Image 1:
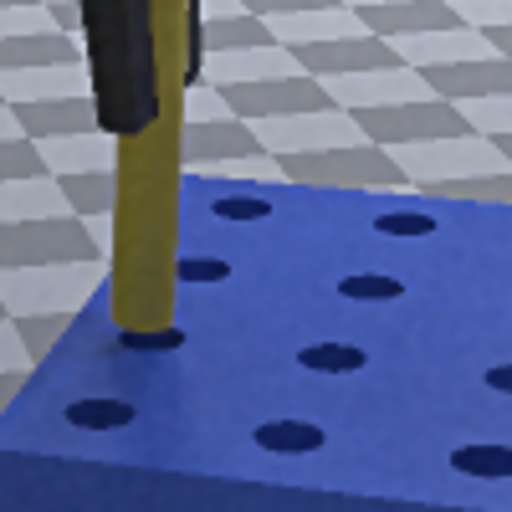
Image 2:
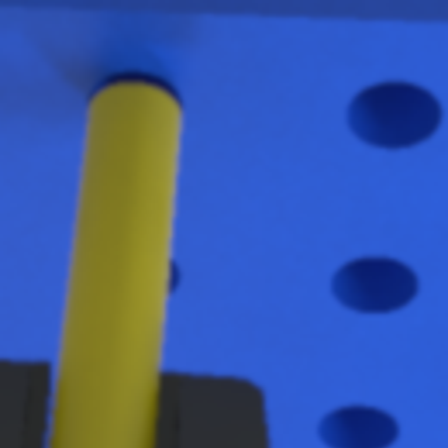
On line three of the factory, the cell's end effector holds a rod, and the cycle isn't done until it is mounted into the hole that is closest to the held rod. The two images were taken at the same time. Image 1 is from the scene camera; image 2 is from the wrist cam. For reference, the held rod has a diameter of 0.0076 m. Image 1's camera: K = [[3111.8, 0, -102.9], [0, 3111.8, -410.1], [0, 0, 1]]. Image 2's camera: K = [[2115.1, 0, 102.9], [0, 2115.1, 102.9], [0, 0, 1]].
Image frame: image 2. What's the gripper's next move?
Swing the rod's back end 3.9° nearer to the camera, pivoting on its leading end. Shift the rod 1.2 mm further from the camera. Then guide it straight in.

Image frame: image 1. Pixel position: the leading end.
(142, 317)

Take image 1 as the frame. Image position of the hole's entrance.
(152, 337)

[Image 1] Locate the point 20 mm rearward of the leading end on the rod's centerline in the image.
(148, 156)

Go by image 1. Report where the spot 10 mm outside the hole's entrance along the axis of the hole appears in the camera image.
(150, 256)

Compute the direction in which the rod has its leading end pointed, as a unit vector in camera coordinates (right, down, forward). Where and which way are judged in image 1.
[-0.02, 0.98, 0.21]

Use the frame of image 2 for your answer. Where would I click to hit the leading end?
(134, 115)

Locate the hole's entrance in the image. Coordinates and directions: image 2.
(135, 105)

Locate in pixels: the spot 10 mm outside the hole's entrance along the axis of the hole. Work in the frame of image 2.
(127, 193)

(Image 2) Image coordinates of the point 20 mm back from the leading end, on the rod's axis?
(114, 313)

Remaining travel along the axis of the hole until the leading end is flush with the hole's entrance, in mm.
2.3 mm

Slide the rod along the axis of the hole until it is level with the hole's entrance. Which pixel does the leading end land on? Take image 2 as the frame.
(136, 95)

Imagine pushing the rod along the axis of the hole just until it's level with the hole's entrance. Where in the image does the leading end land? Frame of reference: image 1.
(142, 336)

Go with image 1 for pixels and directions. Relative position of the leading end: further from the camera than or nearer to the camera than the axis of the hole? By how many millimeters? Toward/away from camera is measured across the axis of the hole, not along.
Further, 0.4 mm

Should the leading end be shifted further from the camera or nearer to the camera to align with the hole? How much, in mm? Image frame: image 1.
Nearer, 0.4 mm
